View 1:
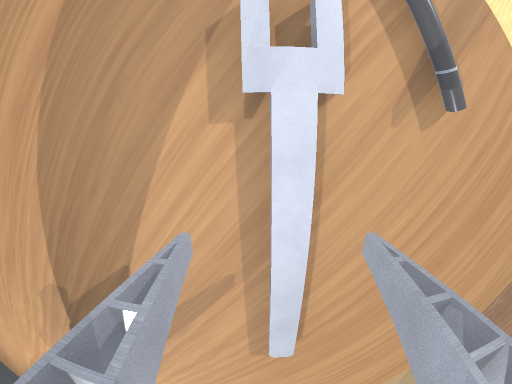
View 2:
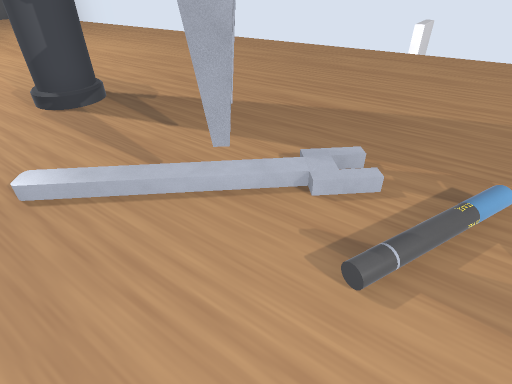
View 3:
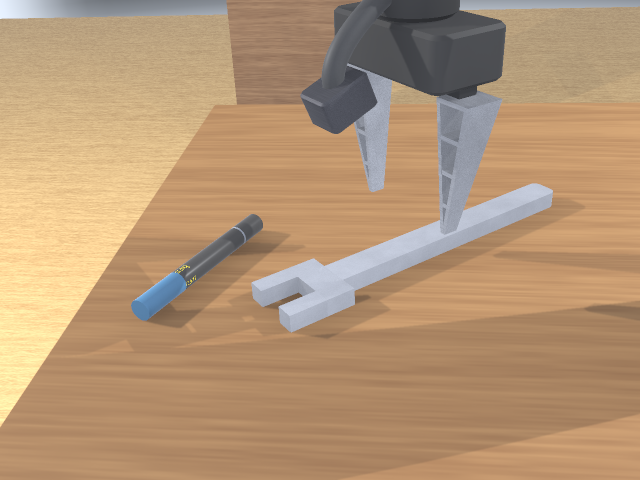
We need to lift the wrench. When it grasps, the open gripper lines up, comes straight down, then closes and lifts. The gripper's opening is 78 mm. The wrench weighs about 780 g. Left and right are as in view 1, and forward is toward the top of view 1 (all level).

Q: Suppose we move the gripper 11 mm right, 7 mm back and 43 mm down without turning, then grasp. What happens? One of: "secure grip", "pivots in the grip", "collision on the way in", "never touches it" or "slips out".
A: secure grip

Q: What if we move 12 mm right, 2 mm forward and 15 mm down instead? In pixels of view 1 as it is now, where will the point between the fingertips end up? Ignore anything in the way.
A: (302, 222)

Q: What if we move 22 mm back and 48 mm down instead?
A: (273, 230)

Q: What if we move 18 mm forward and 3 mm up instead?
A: (283, 211)

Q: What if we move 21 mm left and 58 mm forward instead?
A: (227, 105)

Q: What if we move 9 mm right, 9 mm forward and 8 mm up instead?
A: (306, 238)

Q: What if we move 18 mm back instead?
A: (278, 276)
